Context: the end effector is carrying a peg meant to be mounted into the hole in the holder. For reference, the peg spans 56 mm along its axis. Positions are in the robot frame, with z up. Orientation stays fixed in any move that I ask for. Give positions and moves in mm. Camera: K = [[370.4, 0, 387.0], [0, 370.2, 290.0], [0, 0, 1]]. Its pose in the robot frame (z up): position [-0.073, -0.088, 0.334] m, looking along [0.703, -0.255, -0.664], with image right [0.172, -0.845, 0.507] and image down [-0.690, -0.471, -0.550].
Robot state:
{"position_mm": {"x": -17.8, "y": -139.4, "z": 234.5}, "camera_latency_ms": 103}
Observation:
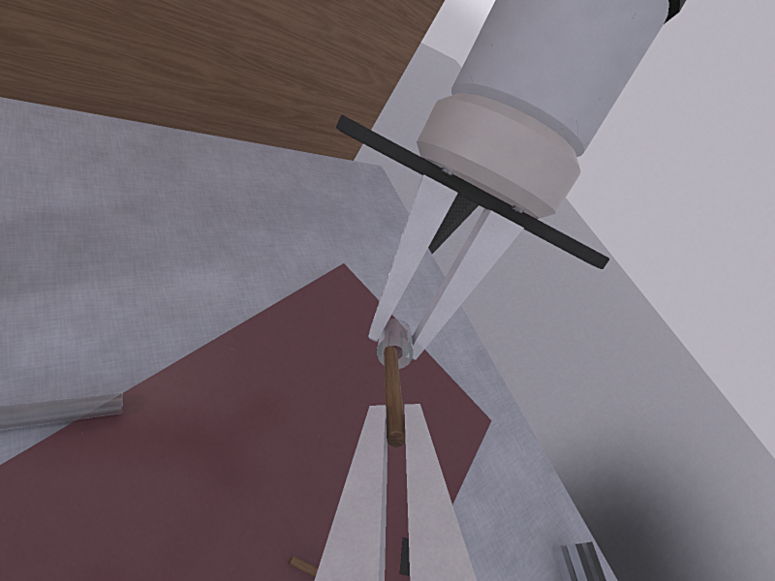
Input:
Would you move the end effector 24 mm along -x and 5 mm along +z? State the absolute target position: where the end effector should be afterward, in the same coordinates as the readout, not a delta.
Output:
{"x": -41.8, "y": -139.4, "z": 239.5}

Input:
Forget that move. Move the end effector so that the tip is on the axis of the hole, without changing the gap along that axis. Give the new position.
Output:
{"x": -19.7, "y": -143.4, "z": 232.4}

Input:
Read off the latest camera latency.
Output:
103 ms
